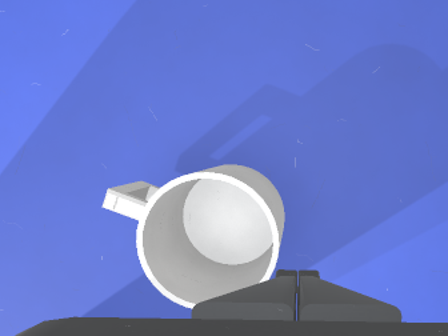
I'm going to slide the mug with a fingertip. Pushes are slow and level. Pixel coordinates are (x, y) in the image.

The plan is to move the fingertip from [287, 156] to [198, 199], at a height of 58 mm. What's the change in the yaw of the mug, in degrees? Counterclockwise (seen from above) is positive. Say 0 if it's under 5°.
31
